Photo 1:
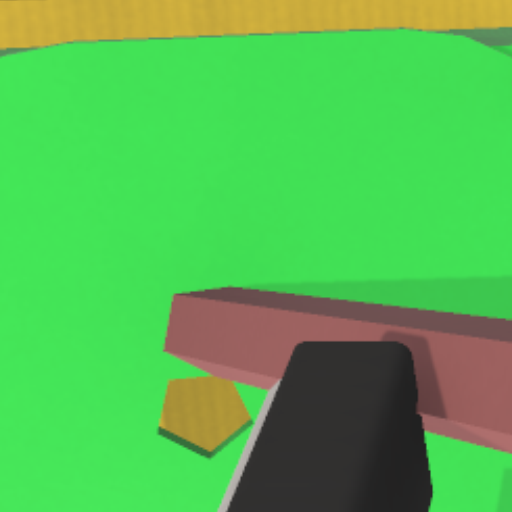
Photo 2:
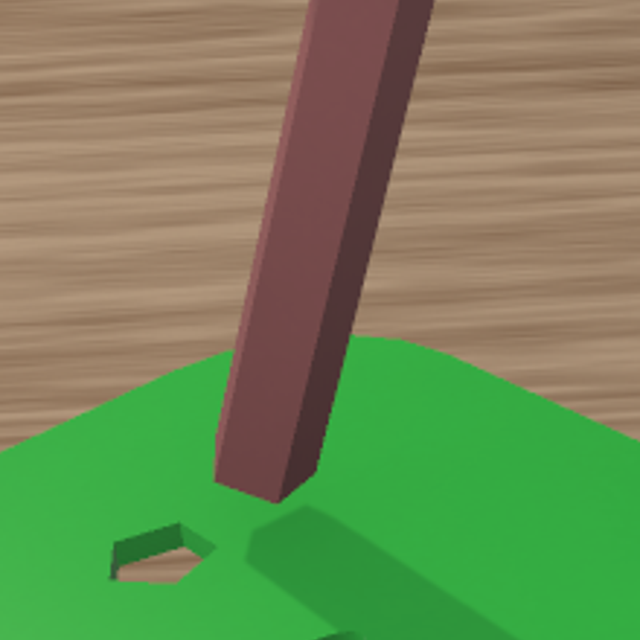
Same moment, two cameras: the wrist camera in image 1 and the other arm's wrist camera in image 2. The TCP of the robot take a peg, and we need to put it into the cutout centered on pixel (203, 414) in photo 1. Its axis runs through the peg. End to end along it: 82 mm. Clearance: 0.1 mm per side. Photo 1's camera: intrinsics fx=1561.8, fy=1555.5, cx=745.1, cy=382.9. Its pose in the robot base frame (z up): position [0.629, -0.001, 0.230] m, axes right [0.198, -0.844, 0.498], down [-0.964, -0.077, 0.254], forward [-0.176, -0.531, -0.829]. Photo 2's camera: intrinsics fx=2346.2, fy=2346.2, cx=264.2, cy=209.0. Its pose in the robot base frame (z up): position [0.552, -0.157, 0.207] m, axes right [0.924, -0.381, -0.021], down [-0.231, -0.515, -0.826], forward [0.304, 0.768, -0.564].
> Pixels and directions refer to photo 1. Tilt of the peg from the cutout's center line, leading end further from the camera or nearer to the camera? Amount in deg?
Further, 13°

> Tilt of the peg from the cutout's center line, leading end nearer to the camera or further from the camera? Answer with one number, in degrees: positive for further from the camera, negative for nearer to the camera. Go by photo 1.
+13

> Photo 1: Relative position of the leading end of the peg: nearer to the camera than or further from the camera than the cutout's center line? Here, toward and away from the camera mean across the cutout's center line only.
Nearer

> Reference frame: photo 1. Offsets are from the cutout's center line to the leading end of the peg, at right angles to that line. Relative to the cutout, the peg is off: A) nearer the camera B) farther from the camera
A

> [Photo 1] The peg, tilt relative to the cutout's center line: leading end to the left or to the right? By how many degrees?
Left, 18°

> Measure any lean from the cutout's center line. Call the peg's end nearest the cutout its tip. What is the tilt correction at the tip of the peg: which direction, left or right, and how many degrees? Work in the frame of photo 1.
Right, 18°
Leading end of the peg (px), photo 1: [207, 329]
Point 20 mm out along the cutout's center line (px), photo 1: [197, 490]
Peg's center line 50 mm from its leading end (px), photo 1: [470, 378]
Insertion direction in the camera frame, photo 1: [-0.29, -0.28, 0.91]
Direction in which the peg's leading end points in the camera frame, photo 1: [-0.60, -0.09, 0.80]
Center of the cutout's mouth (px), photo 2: [159, 554]
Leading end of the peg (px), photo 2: [260, 465]
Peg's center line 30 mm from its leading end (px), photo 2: [336, 134]
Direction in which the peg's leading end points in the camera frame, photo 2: [-0.17, 0.80, 0.57]
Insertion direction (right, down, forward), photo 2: [0.16, 0.90, 0.40]
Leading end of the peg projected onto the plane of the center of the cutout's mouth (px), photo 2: [268, 511]
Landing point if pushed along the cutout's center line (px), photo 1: [208, 317]

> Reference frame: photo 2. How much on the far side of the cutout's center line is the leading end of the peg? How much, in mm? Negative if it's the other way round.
+3

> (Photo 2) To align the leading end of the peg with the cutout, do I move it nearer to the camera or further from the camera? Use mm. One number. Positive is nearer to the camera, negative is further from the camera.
+3
